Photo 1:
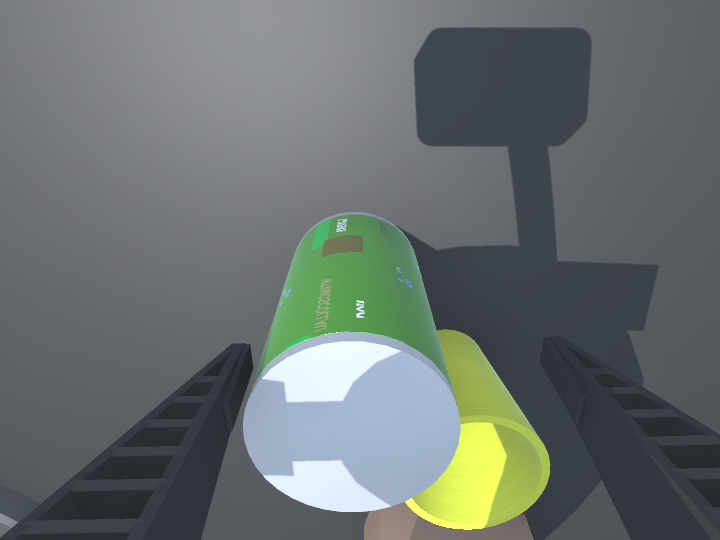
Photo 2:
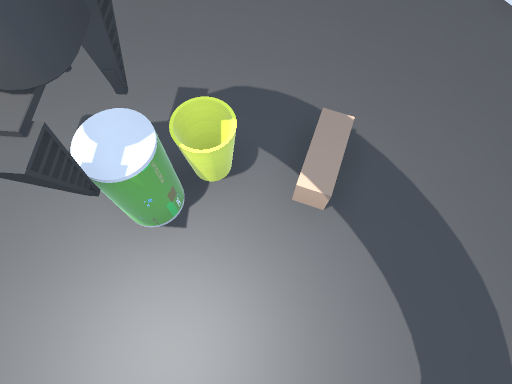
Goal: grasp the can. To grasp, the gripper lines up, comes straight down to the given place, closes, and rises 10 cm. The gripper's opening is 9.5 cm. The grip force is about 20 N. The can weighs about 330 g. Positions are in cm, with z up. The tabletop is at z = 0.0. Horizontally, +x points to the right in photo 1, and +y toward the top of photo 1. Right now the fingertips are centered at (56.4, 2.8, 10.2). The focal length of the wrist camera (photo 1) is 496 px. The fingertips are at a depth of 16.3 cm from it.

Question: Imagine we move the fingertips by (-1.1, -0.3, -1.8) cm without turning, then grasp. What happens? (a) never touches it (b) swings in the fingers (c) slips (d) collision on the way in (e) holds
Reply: e

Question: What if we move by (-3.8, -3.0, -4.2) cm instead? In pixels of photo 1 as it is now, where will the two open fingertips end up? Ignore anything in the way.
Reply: (190, 360) and (410, 355)

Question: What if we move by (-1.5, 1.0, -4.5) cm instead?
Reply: (234, 272) and (468, 267)
